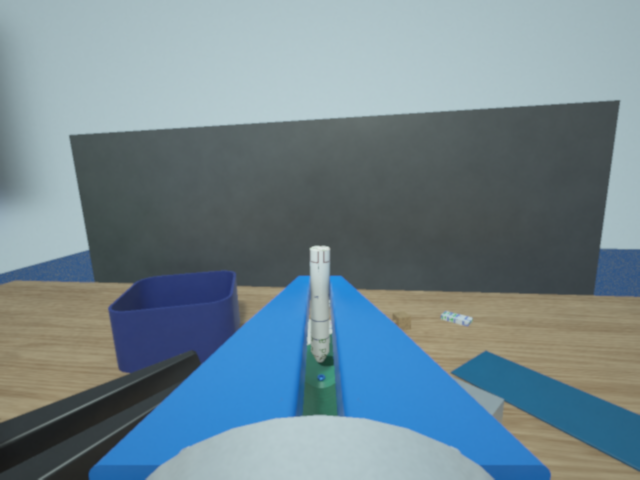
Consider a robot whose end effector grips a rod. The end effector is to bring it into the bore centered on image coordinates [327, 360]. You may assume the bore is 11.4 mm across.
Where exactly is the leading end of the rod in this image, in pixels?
(320, 360)
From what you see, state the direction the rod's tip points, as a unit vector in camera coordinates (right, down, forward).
[0.00, 0.98, 0.21]
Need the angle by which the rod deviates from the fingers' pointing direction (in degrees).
90°
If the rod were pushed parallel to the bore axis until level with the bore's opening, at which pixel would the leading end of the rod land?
(320, 375)
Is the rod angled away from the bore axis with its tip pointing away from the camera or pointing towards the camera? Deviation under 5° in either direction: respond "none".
none
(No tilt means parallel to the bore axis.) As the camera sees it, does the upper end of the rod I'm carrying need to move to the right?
No
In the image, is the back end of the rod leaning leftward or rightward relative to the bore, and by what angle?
Rightward, 2°
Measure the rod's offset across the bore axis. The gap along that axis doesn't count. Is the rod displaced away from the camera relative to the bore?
No
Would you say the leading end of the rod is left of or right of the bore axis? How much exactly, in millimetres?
Left, 4.1 mm
